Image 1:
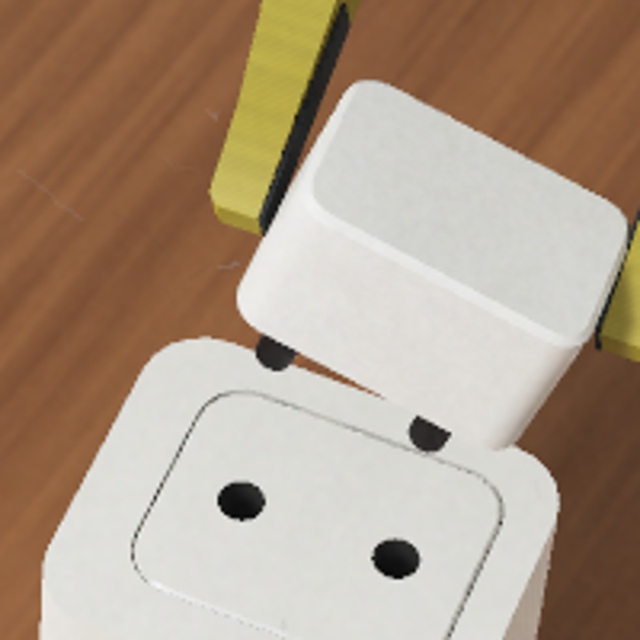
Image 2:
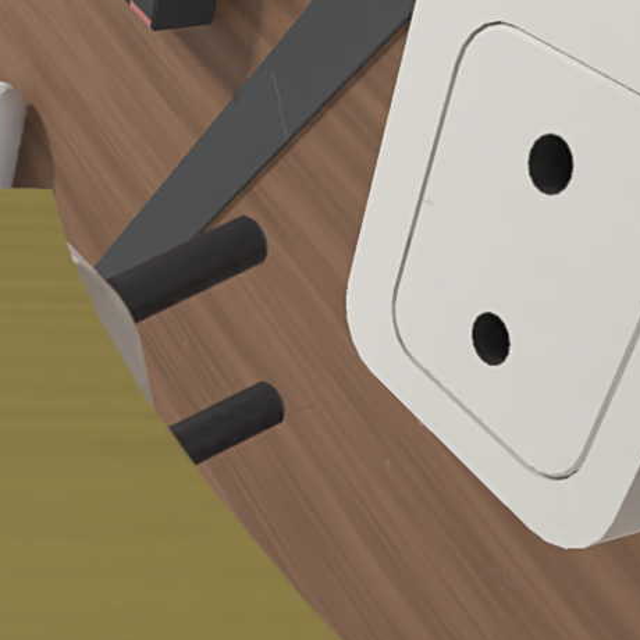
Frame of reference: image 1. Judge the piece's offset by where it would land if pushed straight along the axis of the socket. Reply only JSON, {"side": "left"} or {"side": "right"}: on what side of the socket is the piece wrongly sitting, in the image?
{"side": "right"}
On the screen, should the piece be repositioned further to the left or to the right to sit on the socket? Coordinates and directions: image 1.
It should be repositioned further to the left.
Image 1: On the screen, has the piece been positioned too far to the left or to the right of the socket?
It has been positioned too far to the right.
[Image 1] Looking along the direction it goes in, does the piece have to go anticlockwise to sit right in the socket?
No
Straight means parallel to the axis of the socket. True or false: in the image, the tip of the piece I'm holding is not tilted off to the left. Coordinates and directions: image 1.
False
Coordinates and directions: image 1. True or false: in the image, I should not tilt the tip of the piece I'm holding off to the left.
True
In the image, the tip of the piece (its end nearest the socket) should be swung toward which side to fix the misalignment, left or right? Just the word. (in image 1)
right
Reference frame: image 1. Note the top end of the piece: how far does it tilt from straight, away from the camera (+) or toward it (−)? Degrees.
-2°
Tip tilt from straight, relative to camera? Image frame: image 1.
2° away from the camera.
